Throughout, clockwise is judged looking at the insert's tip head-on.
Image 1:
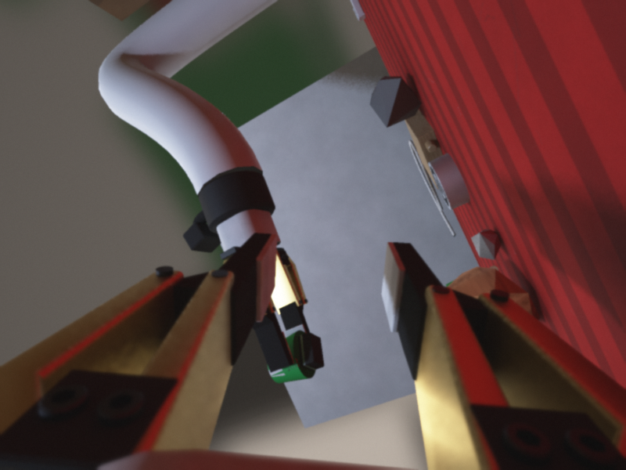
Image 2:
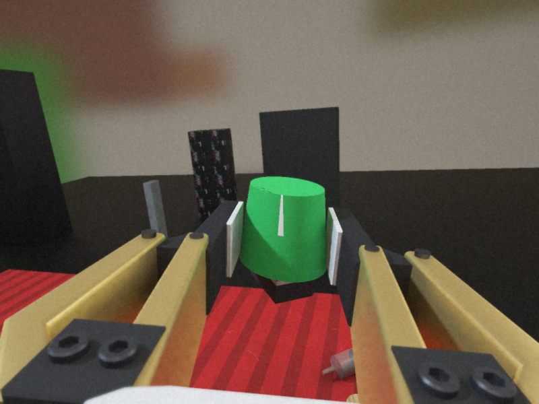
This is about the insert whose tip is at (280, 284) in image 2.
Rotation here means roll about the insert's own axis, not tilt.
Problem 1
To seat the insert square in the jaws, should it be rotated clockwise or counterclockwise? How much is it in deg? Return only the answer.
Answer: counterclockwise, 28.4°
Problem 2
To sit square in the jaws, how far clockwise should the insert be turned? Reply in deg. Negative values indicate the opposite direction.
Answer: -28.4
